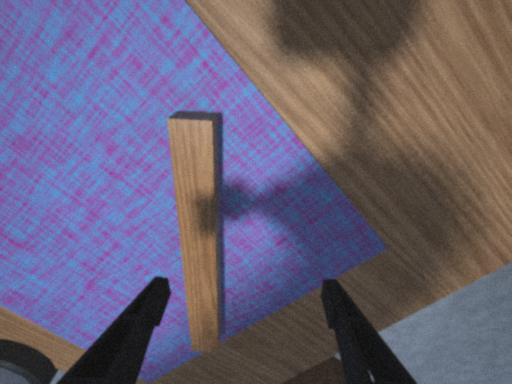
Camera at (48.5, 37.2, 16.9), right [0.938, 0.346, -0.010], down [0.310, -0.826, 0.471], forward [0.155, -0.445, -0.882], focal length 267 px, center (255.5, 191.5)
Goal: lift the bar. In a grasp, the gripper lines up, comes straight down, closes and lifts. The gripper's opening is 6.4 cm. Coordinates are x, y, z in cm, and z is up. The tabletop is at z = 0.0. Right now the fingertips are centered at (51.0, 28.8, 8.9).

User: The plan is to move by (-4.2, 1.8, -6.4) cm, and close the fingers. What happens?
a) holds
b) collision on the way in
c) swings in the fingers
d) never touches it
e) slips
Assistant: d

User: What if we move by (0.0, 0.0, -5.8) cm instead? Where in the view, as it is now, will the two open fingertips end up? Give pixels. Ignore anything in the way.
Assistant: (197, 211) and (302, 213)

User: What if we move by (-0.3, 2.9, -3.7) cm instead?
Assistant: (198, 186) and (328, 187)

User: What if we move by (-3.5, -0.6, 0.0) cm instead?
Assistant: (83, 272) and (239, 274)
